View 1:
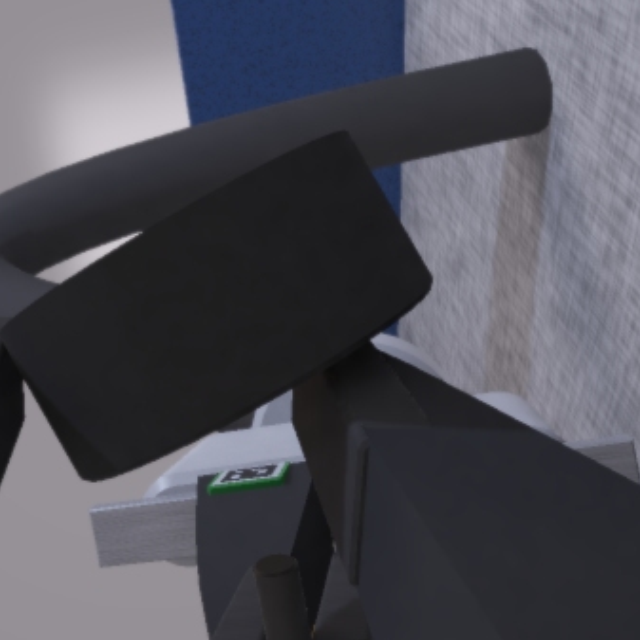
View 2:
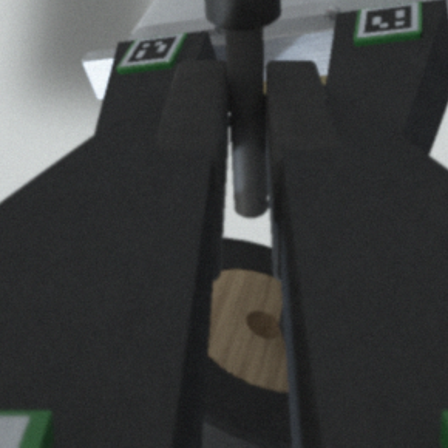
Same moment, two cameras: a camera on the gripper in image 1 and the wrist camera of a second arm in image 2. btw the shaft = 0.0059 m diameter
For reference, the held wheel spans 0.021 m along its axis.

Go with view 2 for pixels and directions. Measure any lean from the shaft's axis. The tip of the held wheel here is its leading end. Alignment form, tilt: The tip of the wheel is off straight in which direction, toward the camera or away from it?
The tip is off straight by 5° away from the camera.

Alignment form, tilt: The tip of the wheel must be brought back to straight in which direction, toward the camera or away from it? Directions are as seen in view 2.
The tip must be brought back 5° toward the camera.

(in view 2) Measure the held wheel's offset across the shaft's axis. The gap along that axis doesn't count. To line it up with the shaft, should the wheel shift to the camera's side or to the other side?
the other side

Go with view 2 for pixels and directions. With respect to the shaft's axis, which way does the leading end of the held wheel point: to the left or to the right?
Right

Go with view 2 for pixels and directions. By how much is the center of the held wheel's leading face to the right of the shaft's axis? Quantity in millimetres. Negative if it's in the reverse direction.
1.4

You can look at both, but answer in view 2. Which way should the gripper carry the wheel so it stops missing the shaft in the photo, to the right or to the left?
It should carry it to the left.
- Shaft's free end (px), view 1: (274, 563)
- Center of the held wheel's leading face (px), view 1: (254, 381)
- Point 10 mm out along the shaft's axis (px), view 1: (260, 491)
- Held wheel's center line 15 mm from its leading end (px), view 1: (195, 279)
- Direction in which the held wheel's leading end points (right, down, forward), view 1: [0.50, 0.87, -0.02]
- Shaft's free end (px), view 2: (251, 208)
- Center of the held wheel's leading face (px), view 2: (263, 324)
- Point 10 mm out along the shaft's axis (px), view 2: (253, 254)
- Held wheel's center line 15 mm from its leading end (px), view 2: (237, 386)
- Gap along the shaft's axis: 23.9 mm
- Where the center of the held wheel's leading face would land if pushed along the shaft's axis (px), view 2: (260, 217)
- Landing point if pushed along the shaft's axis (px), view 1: (287, 553)
